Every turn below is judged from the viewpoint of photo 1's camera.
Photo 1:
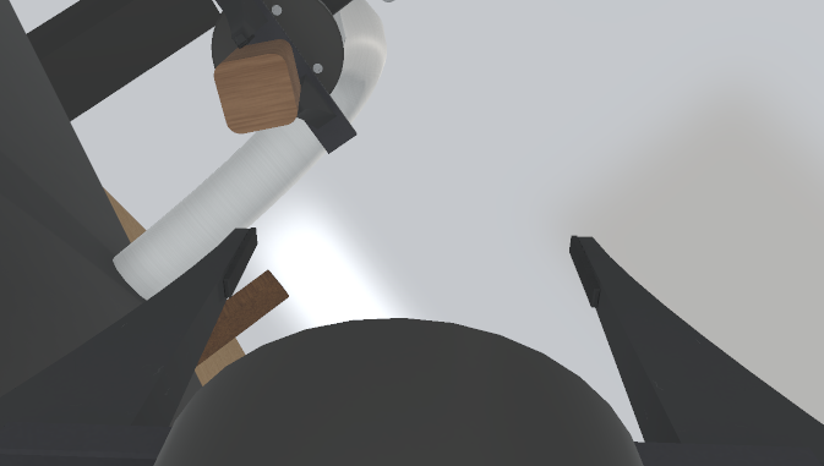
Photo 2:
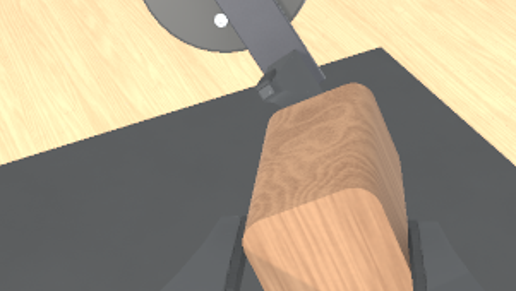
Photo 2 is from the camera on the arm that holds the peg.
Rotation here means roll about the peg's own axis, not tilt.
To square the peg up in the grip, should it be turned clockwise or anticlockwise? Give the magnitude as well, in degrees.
23 degrees anticlockwise

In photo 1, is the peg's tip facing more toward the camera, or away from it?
Toward
